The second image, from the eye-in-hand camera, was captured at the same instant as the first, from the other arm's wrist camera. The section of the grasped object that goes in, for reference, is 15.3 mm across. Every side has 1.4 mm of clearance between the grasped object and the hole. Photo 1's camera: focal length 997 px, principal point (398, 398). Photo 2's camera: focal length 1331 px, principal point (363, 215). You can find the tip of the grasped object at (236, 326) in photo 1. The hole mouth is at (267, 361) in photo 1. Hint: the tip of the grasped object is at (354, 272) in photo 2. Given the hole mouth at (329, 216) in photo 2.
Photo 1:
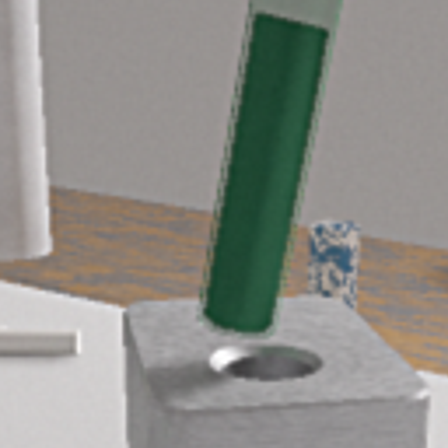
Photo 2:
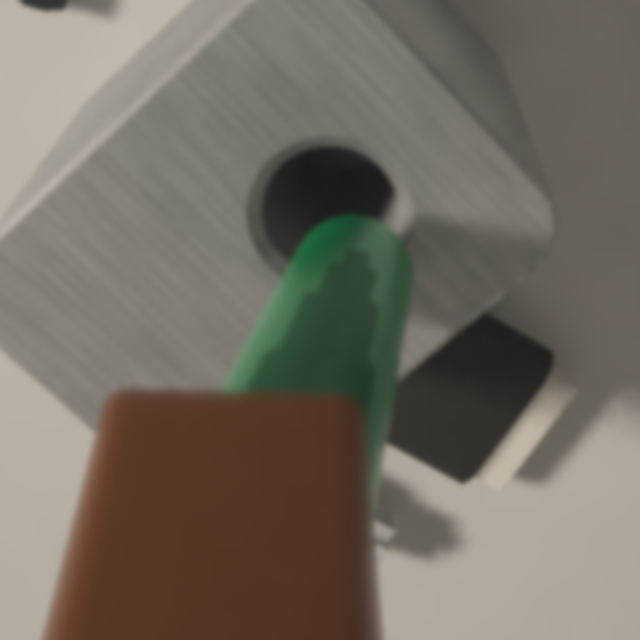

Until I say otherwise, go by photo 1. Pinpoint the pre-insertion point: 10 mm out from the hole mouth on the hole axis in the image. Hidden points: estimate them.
(268, 311)
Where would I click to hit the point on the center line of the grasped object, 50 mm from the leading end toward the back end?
(286, 56)
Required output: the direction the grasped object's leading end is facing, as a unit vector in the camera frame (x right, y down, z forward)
[-0.23, 0.91, 0.34]
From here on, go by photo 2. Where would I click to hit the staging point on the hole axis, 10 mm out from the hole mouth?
(327, 245)
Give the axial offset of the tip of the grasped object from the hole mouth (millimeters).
7 mm
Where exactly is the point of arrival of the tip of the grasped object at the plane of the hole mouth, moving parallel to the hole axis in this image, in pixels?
(354, 252)
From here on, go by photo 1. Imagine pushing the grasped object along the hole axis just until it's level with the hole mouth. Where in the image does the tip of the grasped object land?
(236, 361)
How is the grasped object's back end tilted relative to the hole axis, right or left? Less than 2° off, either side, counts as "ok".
right
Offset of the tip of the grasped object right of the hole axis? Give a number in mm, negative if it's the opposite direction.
-6
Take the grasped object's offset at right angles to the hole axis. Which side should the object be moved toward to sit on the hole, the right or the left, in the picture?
right
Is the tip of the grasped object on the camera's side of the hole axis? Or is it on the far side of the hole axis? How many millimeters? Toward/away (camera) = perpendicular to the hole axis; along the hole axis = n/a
0 mm
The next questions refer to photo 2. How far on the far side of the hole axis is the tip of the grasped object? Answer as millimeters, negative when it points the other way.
5
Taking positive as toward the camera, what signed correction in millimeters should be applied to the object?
+5 mm
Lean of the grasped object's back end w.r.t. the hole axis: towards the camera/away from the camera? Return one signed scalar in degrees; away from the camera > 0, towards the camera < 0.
-8
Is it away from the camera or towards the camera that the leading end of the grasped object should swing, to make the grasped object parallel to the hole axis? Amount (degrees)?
towards, 8°
